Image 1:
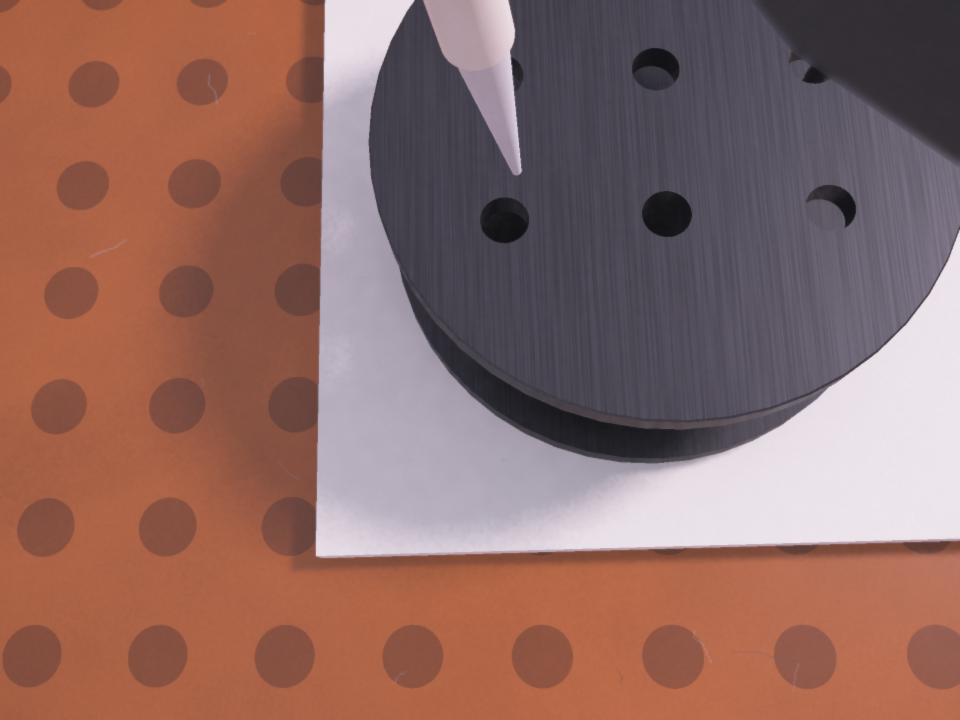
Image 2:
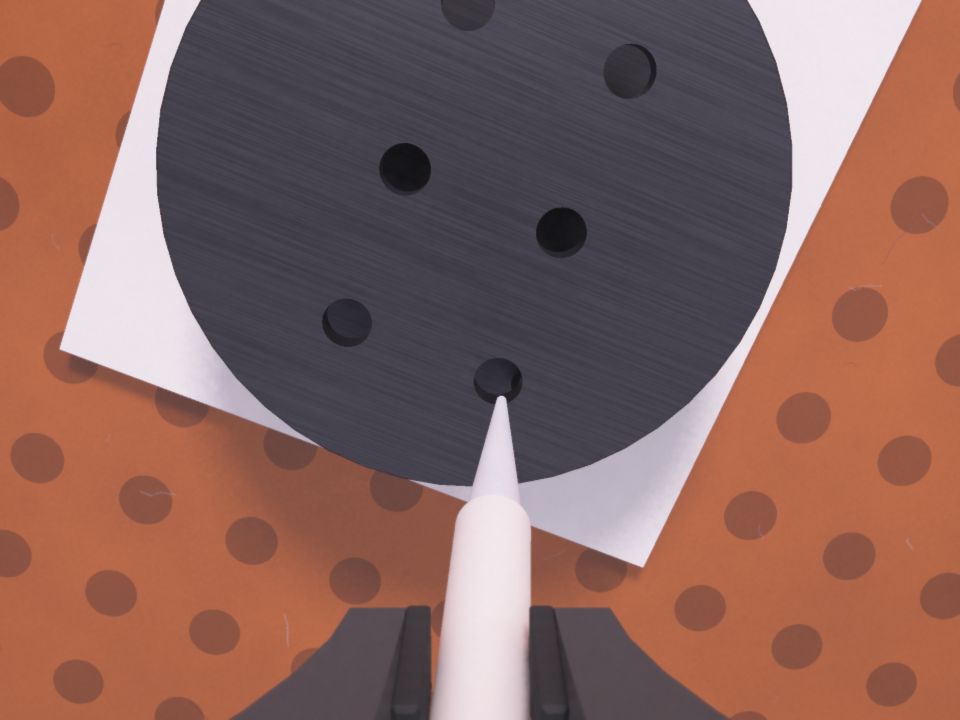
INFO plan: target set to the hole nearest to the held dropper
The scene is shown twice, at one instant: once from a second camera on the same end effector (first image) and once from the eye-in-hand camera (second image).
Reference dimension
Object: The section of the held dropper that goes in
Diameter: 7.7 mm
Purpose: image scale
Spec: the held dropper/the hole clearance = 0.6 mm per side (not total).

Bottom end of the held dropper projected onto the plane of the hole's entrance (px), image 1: (517, 216)
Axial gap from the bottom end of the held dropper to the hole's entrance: 18.8 mm
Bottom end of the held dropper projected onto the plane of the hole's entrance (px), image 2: (499, 368)
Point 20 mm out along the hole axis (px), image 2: (499, 416)
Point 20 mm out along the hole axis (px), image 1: (502, 172)
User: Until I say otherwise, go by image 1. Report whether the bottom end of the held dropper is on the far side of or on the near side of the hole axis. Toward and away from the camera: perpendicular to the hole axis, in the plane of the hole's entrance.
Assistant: Far side
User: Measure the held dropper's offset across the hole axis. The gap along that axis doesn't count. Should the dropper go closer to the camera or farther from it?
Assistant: Closer
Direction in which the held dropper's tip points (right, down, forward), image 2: [0.05, -0.37, 0.93]
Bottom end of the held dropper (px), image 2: (501, 400)
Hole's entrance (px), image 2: (498, 381)
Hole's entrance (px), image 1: (504, 220)
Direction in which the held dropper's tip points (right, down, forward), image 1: [0.16, 0.25, 0.96]
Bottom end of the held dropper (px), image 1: (516, 171)
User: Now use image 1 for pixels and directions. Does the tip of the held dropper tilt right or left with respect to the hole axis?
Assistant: Right
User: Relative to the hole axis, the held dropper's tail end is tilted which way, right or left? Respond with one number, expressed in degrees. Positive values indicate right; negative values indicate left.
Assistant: -7
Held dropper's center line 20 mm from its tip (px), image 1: (499, 111)
